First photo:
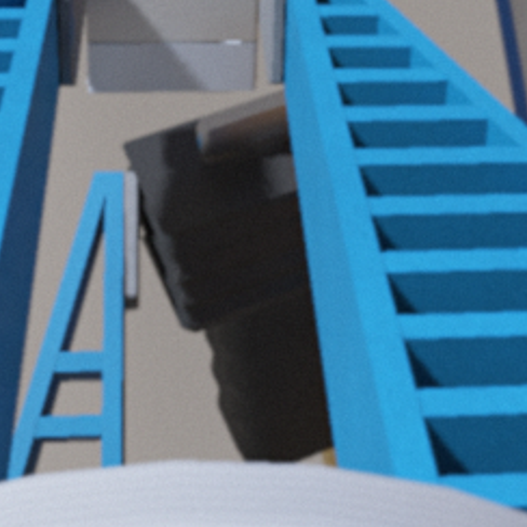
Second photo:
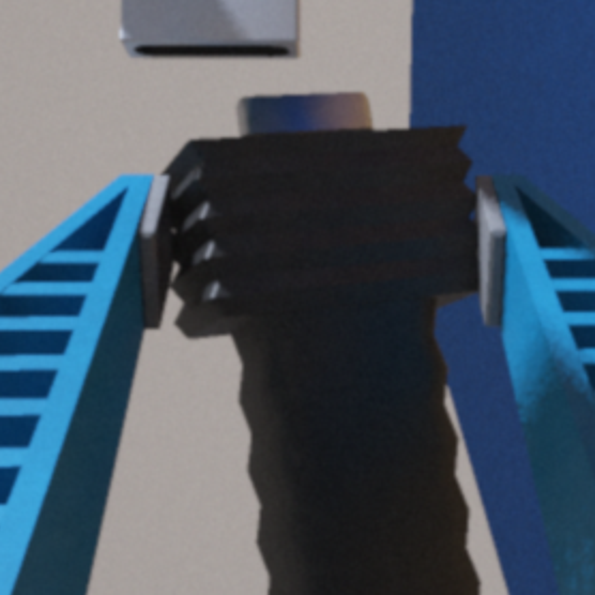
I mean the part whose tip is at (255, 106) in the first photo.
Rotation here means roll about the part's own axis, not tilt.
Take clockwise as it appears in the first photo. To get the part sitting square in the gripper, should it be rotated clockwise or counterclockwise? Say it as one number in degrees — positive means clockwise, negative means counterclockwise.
17.8
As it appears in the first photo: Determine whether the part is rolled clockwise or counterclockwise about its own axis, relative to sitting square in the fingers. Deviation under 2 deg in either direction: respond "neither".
Counterclockwise
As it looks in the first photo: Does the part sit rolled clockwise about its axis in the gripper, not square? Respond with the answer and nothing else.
No
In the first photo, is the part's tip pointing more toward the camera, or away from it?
Toward
